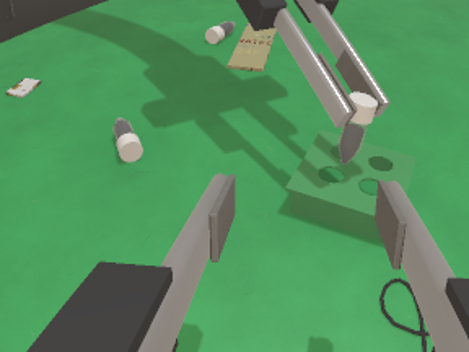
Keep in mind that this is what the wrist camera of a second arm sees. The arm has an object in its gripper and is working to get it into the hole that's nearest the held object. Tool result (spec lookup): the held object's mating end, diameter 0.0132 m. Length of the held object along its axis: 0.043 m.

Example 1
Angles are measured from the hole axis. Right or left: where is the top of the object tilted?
right
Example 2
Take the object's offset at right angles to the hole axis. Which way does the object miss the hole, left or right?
right
